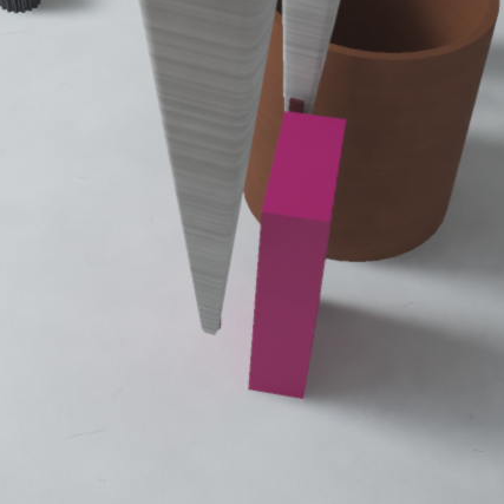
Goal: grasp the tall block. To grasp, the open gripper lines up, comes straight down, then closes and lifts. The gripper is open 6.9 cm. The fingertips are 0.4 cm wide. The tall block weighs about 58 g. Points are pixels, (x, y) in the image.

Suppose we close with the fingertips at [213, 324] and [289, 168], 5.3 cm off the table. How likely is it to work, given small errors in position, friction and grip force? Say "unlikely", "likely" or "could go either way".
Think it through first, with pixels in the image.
Way in: clear.
The fingers overlap it by 2.9 cm from their tips.
They meet a corner or a slope.
That's too steep for friction to hold.
Answer: unlikely
